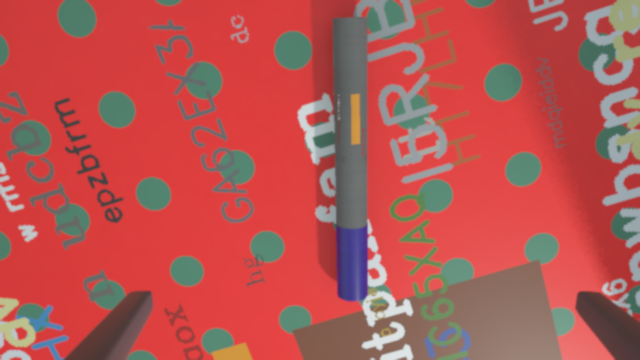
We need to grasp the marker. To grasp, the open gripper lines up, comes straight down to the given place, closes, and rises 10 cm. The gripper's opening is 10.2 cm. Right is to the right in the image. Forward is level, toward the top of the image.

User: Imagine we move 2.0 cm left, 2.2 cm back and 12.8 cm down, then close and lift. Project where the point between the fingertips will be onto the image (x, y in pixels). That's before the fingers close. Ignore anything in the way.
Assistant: (301, 207)

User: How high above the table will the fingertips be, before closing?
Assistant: 2.3 cm

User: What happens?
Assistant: The fingers miss it, and close on air.

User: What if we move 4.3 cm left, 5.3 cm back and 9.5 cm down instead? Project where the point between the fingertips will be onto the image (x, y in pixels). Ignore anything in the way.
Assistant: (245, 302)

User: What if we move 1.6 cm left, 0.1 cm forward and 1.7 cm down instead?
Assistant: (299, 265)

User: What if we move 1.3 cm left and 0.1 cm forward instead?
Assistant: (308, 298)

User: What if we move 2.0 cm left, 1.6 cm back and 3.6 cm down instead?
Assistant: (289, 289)

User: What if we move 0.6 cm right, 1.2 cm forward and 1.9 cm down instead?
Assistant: (383, 226)

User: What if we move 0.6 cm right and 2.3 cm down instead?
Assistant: (379, 259)

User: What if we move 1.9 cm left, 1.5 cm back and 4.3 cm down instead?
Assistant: (294, 276)
